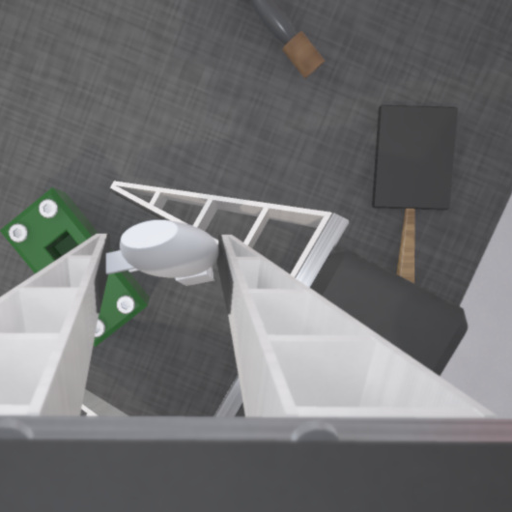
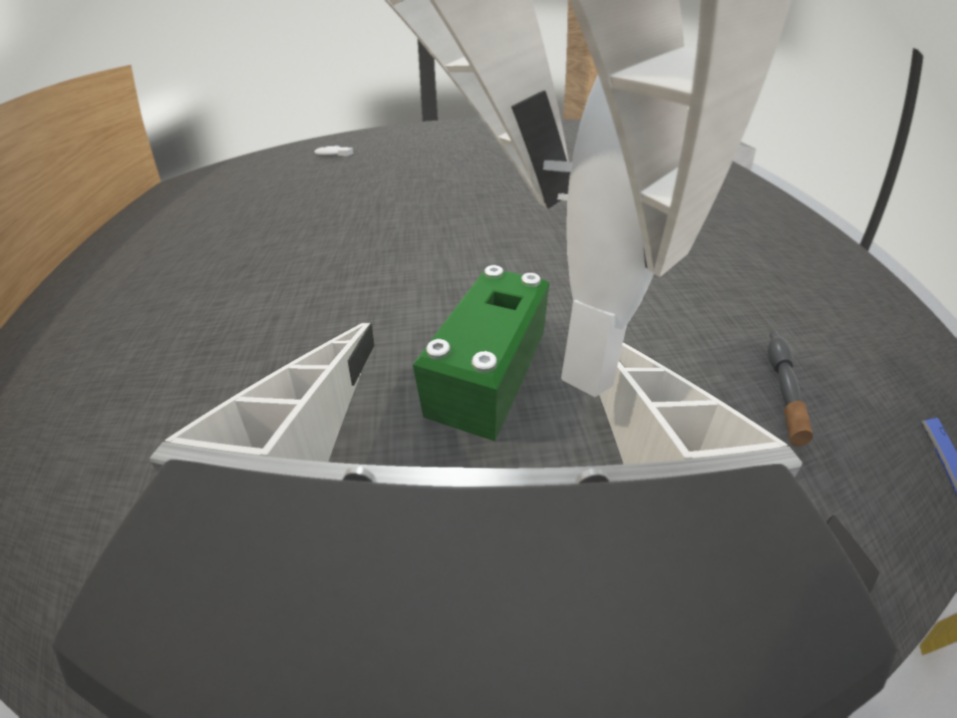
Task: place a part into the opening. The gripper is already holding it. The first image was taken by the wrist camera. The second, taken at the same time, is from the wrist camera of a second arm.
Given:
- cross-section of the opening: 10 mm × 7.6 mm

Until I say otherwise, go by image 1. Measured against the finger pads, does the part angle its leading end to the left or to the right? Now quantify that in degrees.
Right, 13 degrees
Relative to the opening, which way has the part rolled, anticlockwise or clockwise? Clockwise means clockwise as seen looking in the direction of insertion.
Clockwise
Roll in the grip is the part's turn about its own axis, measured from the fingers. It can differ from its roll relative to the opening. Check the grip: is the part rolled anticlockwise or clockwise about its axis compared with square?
Anticlockwise
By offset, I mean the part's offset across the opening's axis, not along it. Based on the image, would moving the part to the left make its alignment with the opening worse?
No
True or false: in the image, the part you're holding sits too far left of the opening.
False
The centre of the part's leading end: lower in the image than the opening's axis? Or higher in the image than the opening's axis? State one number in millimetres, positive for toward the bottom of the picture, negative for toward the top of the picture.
8.3
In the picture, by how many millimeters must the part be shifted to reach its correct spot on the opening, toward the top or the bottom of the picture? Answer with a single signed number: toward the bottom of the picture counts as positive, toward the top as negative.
-8.3 mm
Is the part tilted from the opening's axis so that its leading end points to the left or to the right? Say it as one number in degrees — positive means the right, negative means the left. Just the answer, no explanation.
13
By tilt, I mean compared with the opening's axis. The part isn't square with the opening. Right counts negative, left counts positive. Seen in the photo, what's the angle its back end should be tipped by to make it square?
-13°
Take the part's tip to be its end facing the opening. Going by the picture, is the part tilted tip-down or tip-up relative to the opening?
tip-down
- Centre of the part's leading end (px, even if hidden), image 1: x=198, y=273
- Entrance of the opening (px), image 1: x=62, y=247
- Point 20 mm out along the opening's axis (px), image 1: x=48, y=249
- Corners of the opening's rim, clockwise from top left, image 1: x=44, y=247, x=66, y=230, x=80, y=247, x=58, y=264
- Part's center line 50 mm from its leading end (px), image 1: x=165, y=247
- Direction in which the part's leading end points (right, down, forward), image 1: [0.22, 0.11, 0.97]
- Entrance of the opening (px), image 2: x=504, y=299
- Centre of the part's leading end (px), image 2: x=586, y=383
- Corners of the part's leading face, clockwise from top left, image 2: x=562, y=380, x=579, y=371, x=611, y=387, x=594, y=397
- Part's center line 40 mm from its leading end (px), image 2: x=616, y=199
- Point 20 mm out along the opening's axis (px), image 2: x=505, y=244
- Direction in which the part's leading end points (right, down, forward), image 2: [-0.05, 0.89, 0.45]
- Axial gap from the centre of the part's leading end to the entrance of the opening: 9.5 mm
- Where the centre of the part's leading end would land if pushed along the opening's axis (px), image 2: x=579, y=410
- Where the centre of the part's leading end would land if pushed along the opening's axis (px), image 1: x=196, y=270
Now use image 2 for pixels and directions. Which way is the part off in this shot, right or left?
It's off to the right.
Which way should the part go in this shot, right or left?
It should go left.
